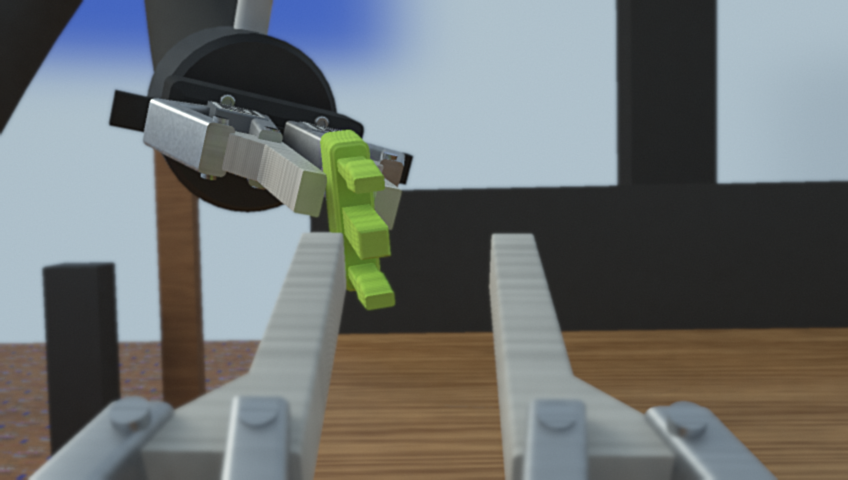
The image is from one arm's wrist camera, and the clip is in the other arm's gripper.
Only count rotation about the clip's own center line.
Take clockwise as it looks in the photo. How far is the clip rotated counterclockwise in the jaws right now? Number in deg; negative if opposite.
20
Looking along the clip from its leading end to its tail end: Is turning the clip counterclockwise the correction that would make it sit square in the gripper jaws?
No
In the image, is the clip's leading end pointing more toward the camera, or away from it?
Toward
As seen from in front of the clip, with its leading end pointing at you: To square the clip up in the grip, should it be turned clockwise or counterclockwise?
Clockwise
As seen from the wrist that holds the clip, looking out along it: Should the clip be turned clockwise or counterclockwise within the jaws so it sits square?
Counterclockwise
